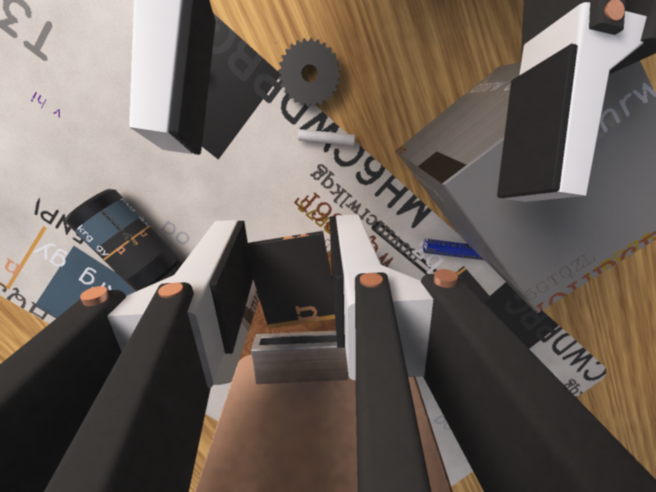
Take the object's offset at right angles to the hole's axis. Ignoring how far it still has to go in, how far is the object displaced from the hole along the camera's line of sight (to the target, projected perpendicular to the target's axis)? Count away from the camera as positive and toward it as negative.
+4.0 mm
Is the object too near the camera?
No
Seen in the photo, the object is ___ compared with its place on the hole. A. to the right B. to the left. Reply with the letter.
A
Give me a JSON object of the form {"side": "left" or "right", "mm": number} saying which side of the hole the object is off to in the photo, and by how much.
{"side": "right", "mm": 2.0}
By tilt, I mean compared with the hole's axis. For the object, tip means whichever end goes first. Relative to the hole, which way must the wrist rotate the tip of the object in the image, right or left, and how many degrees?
Left, 7 degrees
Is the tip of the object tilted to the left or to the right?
The tip is tilted to the right.
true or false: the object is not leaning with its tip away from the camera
false
